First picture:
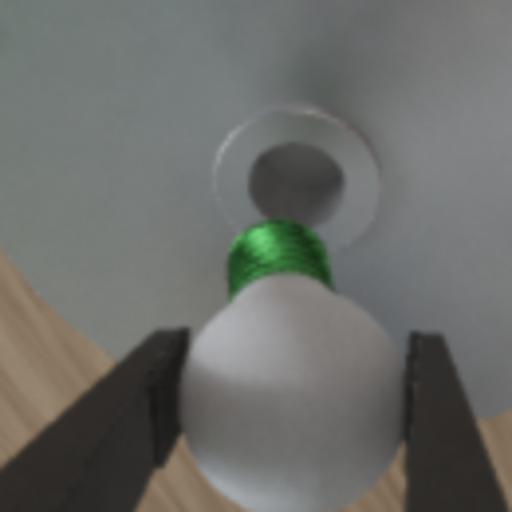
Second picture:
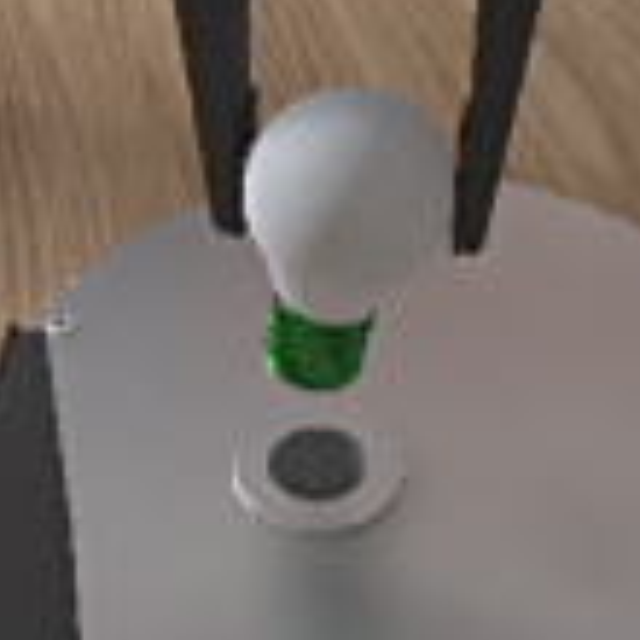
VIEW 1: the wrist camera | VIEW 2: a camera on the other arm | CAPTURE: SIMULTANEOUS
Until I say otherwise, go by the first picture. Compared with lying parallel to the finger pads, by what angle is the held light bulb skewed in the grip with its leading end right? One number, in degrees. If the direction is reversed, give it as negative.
-10.9
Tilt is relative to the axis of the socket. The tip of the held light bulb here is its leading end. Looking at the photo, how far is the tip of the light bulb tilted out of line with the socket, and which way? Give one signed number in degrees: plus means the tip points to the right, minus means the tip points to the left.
-10.5°
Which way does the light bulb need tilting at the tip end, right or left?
Right
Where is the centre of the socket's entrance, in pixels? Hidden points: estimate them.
[296, 186]
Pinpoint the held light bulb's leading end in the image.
[277, 261]
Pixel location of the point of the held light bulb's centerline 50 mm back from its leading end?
[302, 467]
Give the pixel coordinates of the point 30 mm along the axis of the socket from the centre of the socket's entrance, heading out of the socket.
[274, 278]
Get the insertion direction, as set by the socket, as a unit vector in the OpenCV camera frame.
[0.01, -0.56, 0.83]
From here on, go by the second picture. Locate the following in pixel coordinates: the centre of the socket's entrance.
[317, 463]
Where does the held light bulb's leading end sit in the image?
[312, 359]
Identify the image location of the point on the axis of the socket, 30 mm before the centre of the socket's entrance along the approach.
[311, 343]
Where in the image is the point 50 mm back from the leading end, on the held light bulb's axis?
[365, 119]
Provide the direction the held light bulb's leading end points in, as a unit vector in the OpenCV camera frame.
[-0.08, 0.72, 0.69]
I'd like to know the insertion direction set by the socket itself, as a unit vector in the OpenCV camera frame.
[0.10, 0.75, 0.66]
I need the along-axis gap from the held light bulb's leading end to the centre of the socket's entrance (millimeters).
25.8 mm
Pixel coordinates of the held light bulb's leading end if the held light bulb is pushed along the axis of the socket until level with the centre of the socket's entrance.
[317, 461]
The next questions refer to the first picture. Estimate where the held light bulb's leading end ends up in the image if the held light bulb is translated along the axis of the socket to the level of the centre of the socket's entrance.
[296, 184]
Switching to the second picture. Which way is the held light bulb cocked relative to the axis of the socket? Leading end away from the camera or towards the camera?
away
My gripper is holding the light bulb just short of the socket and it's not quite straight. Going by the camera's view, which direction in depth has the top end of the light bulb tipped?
Toward the camera
